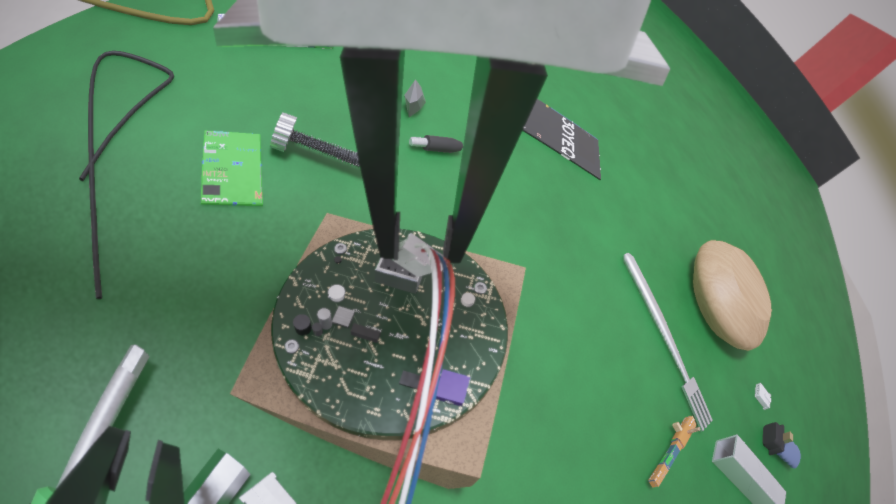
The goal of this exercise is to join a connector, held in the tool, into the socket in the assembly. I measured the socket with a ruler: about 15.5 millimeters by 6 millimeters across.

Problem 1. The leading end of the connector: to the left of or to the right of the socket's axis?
right

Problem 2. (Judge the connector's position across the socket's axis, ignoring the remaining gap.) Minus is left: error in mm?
3 mm

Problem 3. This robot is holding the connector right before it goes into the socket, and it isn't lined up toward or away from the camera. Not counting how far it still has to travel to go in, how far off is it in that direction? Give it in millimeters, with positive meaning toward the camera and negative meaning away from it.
+2 mm

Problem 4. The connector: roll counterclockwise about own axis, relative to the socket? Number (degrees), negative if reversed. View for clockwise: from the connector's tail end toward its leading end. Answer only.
-7

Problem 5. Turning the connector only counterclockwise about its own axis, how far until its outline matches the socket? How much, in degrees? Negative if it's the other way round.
+7

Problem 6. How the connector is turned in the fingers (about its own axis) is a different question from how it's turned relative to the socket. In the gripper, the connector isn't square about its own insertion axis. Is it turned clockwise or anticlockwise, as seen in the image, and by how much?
clockwise, 27°

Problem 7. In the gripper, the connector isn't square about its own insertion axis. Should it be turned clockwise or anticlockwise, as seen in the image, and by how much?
anticlockwise, 27°

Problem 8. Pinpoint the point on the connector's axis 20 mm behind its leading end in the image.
[425, 253]

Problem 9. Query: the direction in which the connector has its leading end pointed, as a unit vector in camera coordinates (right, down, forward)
[-0.42, 0.16, 0.89]

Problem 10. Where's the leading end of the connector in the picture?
[406, 261]

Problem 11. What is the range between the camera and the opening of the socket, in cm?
19.0 cm

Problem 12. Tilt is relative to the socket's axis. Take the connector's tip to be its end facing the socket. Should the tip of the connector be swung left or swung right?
It should be swung right.

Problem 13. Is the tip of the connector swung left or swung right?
It's swung left.

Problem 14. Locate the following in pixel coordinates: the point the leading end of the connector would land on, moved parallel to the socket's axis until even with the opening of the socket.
[405, 271]

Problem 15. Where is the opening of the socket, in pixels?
[399, 267]

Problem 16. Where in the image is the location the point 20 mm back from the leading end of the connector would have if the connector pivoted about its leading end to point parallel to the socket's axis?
[408, 228]

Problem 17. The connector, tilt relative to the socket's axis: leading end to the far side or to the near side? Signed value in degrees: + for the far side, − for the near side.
+27

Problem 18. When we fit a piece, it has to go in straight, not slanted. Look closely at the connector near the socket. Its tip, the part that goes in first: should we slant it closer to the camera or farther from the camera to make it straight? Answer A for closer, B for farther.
A

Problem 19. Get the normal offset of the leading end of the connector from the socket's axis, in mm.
3 mm
